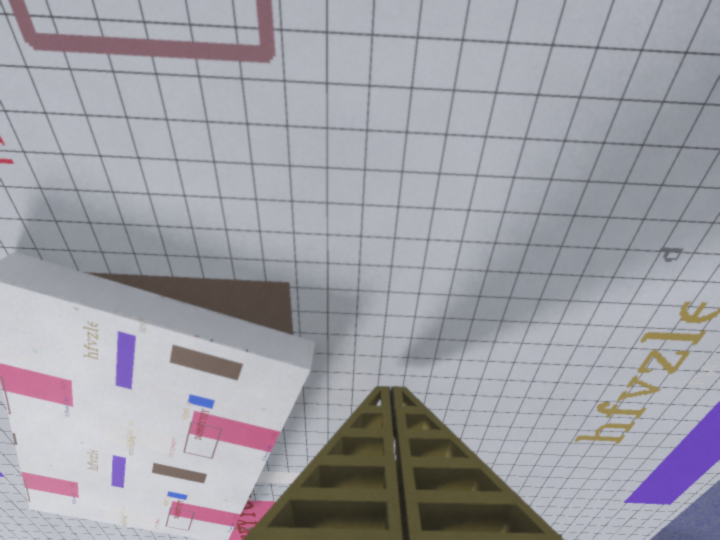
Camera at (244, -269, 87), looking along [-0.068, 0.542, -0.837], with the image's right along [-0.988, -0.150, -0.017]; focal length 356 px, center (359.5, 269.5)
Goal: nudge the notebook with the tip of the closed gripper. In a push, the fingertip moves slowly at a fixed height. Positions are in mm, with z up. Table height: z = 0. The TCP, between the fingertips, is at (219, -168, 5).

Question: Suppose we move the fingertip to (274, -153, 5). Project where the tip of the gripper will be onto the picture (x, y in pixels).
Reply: (232, 398)

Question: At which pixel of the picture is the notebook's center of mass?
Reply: (150, 438)

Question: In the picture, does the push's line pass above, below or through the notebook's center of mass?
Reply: Above it

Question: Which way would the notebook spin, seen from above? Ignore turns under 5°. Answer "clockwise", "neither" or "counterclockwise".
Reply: counterclockwise
